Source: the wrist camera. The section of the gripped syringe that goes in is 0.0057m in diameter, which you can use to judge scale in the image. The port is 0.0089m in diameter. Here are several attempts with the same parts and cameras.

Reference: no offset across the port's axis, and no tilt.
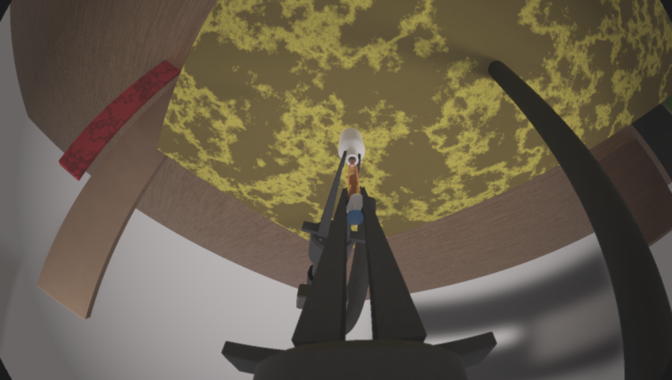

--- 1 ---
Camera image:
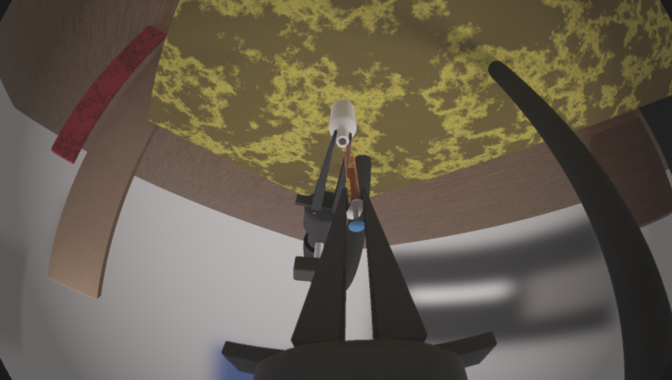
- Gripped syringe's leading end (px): (348, 145)
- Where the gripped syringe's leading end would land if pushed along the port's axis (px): (347, 142)
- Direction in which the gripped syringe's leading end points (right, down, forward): [-0.01, -0.62, 0.78]

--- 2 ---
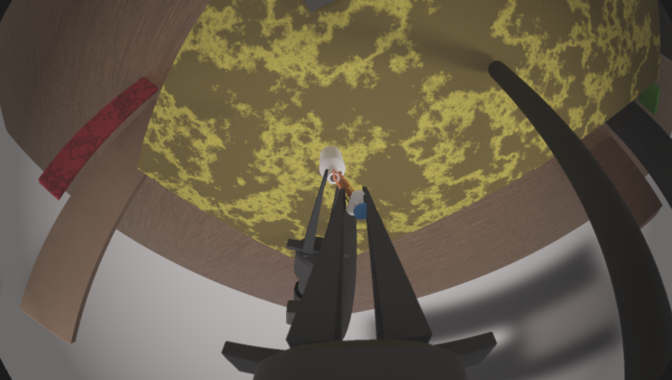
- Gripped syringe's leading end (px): (333, 171)
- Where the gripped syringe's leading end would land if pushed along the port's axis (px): (333, 169)
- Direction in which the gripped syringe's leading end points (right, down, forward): [-0.17, -0.31, 0.94]

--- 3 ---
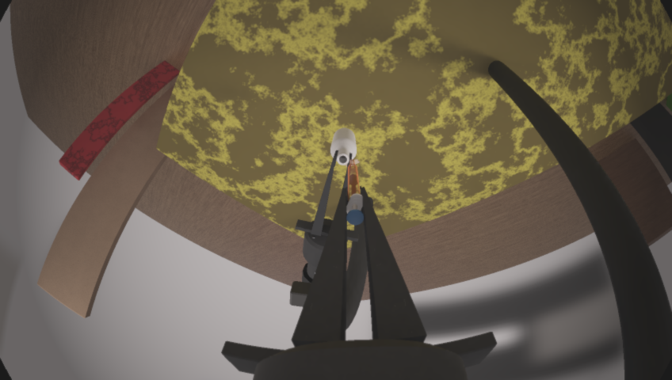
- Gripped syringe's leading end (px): (352, 160)
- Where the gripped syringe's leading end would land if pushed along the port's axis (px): (352, 158)
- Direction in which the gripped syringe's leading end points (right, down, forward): [0.05, -0.44, 0.90]

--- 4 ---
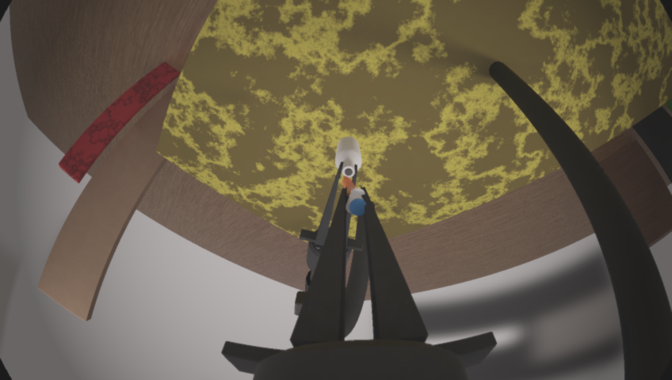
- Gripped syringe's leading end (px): (345, 177)
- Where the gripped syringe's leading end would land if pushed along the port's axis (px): (345, 177)
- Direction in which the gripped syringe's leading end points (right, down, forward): [-0.03, -0.22, 0.98]

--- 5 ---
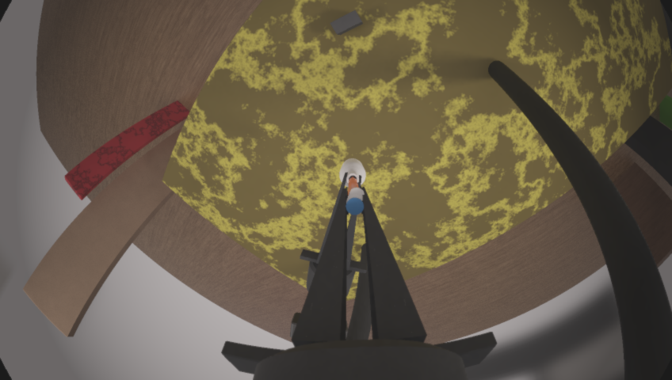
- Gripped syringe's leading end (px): (352, 179)
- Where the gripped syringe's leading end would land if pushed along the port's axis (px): (352, 179)
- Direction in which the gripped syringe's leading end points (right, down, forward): [0.06, -0.20, 0.98]
